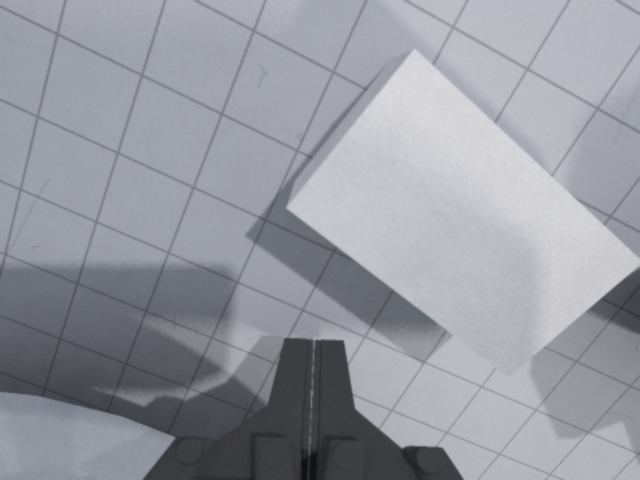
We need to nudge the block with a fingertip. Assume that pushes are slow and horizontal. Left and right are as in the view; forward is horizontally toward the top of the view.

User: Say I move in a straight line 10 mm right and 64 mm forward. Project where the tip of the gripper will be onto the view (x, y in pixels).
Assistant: [360, 82]

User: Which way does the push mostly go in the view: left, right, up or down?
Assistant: up

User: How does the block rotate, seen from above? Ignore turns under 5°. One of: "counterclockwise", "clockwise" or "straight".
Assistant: clockwise

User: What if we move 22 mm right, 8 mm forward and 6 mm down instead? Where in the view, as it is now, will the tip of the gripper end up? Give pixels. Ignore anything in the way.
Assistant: [398, 320]
